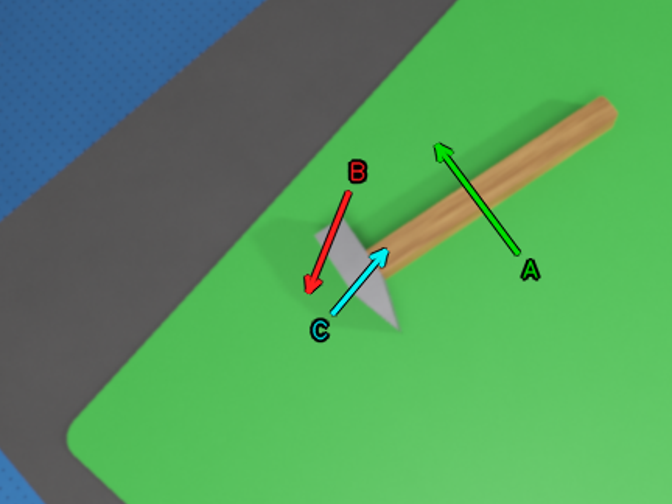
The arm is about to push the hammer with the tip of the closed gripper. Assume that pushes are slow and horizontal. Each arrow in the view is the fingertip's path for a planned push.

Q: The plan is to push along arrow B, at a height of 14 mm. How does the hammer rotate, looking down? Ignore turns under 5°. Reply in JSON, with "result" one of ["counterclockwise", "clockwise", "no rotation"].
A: {"result": "counterclockwise"}

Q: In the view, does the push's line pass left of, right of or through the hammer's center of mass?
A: Left of it

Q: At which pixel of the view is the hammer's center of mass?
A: (378, 258)
